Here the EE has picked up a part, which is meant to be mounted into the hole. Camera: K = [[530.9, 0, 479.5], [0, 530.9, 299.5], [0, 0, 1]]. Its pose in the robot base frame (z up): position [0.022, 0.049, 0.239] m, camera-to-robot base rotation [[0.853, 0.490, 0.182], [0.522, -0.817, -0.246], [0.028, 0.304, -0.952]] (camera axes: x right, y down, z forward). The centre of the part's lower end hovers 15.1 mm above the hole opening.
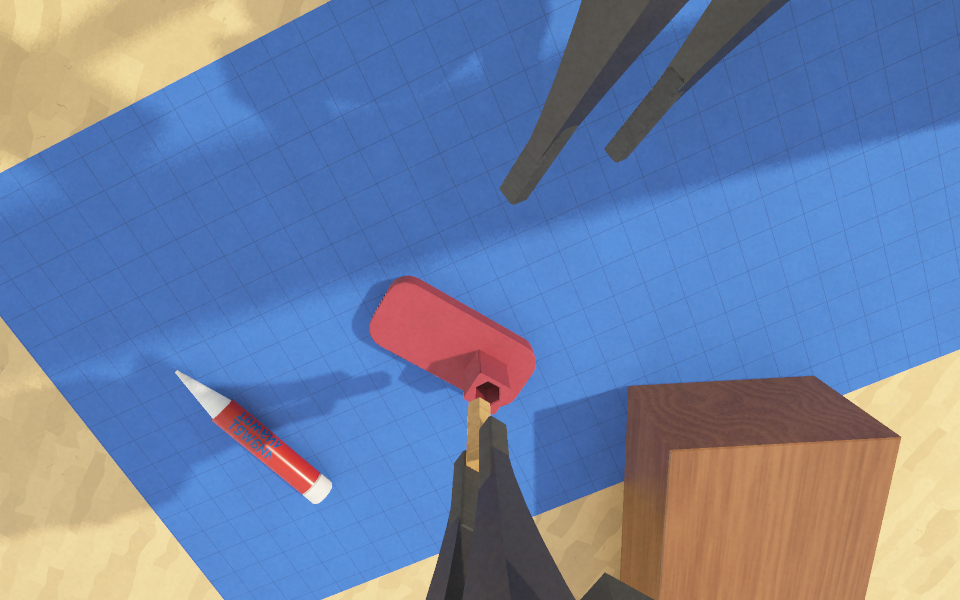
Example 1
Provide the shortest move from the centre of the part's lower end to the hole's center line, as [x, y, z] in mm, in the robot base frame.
[4.4, 0.5, 0.0]
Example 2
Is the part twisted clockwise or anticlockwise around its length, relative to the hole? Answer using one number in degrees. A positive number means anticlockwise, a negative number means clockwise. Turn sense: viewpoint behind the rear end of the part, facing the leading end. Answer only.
-2
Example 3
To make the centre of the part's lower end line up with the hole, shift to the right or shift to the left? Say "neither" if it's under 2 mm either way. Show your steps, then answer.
Leading end at (478, 408), hole at (487, 394)
Gap along the axis ≈ 15.1 mm
Pushed straight in, it lands at (478, 390)
Its miss has a component of 9.1 px to the left
Scale that way ≈ 2.37 px/mm
Offset = 9.1 / 2.37 = 3.8 mm
So: right
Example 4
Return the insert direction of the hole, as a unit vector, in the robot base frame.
[0.00, 0.00, -1.00]
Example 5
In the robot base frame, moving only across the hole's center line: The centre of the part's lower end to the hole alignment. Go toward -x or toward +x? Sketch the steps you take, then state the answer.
Move to the right ≈ 3.9 mm, along [0.82, 0.58, 0.00]
Move away from the viewer ≈ 2.1 mm, along [0.58, -0.82, 0.00]
x: 3.9 × 0.82 + 2.1 × 0.58 = 4.4 mm
So: +x
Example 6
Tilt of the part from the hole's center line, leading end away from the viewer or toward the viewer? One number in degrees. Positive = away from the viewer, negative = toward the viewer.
1
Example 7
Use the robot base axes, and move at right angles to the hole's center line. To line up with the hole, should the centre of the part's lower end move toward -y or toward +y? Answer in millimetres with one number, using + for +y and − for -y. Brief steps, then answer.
Move to the right ≈ 3.9 mm, along [0.82, 0.58, 0.00]
Move away from the viewer ≈ 2.1 mm, along [0.58, -0.82, 0.00]
y: 3.9 × 0.58 + 2.1 × -0.82 = 0.5 mm
So: 0.5
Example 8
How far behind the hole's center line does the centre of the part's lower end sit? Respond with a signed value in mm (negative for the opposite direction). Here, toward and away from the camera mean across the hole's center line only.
-2.1
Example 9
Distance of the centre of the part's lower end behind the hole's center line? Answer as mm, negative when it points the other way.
-2.1
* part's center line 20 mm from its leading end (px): (478, 435)
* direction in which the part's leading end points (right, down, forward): [0.00, -0.30, 0.95]
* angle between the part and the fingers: 0°
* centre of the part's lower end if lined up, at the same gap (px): (489, 412)
